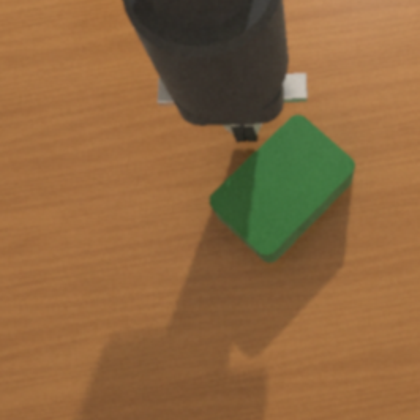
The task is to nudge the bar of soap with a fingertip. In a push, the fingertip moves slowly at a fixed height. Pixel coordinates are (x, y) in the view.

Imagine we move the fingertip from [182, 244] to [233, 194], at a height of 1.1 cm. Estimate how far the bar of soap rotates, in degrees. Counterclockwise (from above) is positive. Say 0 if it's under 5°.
-13
